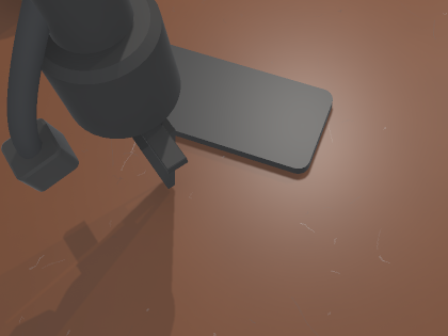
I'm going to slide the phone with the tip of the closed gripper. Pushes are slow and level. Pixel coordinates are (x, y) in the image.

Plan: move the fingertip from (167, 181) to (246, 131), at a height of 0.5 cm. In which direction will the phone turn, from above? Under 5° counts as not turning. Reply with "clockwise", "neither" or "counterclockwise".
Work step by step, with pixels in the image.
In the image, it goes mostly right.
The center of mass is at (229, 106).
The push's line passes below the center of mass.
Pushing right, below the center of mass, turns it counterclockwise.
Answer: counterclockwise
